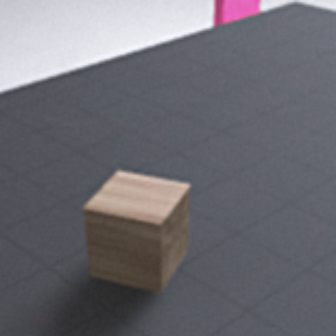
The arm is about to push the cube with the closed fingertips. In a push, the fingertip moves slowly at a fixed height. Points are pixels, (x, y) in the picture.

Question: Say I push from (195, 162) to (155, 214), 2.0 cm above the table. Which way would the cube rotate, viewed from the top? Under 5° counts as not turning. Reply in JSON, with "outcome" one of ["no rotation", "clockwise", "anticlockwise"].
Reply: {"outcome": "clockwise"}

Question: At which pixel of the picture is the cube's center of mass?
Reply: (139, 230)

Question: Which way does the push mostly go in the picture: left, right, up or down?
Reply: down
